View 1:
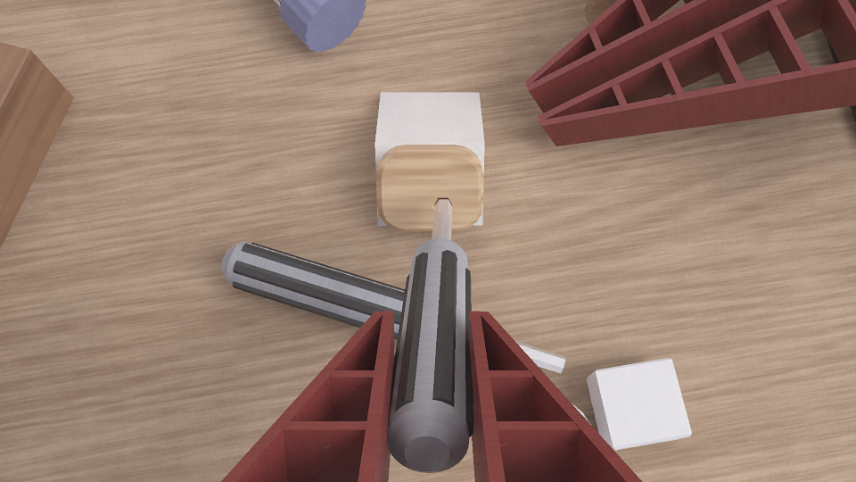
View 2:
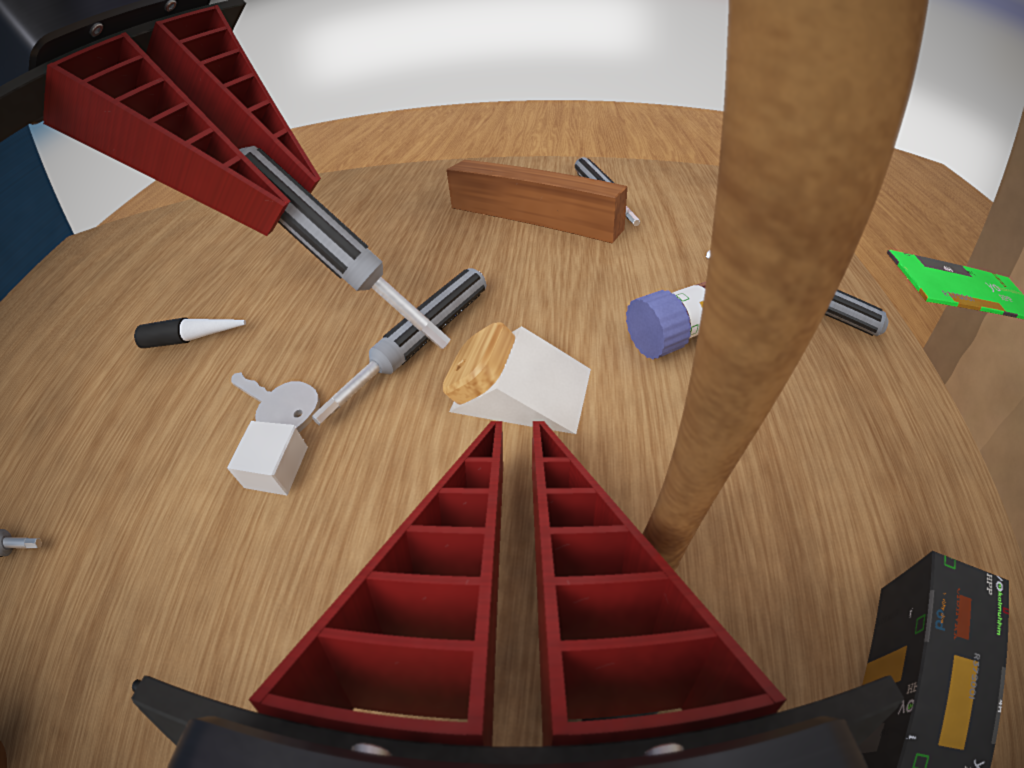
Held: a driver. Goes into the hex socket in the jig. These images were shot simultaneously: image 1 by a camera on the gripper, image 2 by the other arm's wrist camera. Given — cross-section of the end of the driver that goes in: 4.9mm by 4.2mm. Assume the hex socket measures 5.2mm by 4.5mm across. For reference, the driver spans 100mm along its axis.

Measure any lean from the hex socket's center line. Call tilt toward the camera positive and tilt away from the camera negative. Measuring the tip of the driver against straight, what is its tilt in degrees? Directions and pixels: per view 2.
+4°
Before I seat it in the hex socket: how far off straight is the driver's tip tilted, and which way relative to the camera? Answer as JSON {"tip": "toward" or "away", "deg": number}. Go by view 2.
{"tip": "toward", "deg": 4}
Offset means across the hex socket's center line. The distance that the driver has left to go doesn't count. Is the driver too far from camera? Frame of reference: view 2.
No
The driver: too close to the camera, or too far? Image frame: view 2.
Too close
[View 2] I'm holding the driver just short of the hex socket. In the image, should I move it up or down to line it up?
down
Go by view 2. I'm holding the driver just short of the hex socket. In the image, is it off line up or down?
up
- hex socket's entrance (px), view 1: (442, 205)
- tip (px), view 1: (443, 206)
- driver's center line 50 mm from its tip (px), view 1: (437, 294)
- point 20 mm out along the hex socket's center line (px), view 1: (443, 230)
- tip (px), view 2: (446, 344)
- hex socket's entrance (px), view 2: (460, 364)
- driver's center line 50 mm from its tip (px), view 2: (337, 247)
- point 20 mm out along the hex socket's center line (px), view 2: (419, 327)
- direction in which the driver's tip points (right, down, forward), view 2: [0.70, 0.63, 0.34]
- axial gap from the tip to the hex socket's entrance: 9 mm
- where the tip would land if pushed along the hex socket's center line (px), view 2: (465, 362)
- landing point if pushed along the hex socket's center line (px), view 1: (443, 195)
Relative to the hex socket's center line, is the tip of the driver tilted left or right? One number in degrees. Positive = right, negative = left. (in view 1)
2
